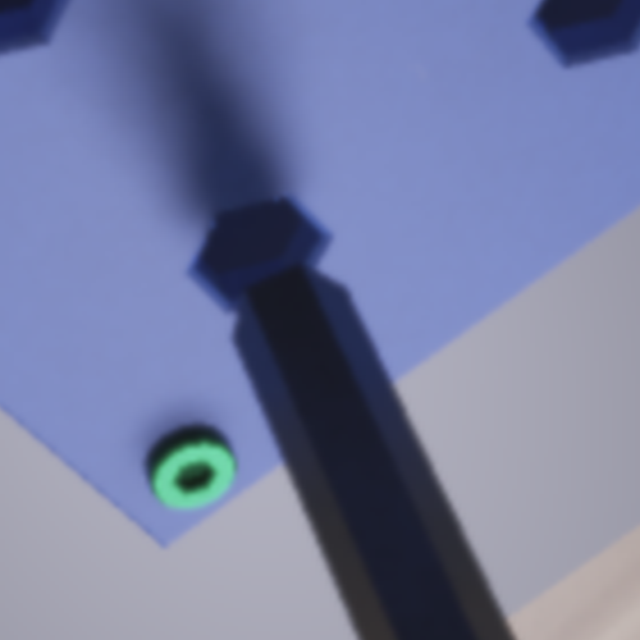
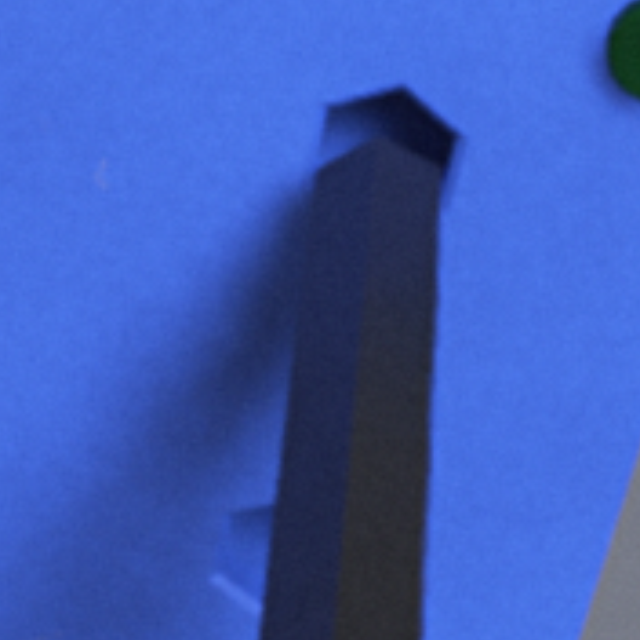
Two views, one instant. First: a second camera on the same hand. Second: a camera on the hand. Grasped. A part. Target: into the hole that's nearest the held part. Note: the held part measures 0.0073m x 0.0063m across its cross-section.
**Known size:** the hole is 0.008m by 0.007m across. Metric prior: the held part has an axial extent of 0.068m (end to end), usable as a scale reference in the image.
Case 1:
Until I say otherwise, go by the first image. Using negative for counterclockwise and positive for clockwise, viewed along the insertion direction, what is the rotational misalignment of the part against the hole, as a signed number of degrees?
-14°
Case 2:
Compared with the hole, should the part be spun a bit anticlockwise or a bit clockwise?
clockwise
